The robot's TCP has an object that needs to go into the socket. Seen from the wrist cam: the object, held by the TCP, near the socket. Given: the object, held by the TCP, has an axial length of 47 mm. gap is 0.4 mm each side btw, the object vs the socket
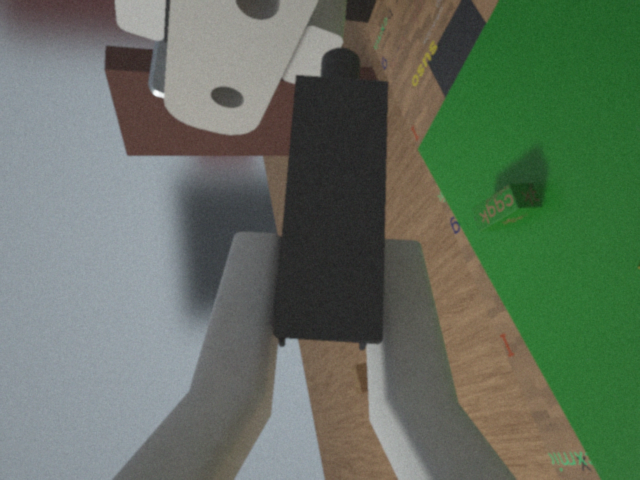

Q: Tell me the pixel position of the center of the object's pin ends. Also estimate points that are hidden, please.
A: (335, 104)
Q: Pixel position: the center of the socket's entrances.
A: (240, 56)
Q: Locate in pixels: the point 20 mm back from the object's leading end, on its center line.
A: (330, 194)
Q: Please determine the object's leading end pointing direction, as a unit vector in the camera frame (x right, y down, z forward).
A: [0.06, -0.97, 0.24]
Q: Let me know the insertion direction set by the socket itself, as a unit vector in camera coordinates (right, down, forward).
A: [0.02, -0.95, 0.30]
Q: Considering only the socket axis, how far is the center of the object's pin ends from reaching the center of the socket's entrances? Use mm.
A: 6.0 mm
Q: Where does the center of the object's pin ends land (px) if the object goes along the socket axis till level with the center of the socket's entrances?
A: (336, 80)
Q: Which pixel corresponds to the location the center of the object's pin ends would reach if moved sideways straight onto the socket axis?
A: (237, 81)
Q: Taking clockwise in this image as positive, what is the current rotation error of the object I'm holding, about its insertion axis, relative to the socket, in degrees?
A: -21.9°
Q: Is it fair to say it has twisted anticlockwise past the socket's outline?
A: Yes
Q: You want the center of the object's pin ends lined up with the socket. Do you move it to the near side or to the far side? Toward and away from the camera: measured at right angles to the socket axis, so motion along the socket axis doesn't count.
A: near side
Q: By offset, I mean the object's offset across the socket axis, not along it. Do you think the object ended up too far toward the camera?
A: No
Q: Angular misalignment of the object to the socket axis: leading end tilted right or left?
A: right
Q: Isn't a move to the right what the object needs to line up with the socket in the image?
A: No
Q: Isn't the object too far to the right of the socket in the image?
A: Yes
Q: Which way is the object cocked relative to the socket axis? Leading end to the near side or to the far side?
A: near side
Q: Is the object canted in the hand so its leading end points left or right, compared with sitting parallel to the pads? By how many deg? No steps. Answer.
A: 1.0° right
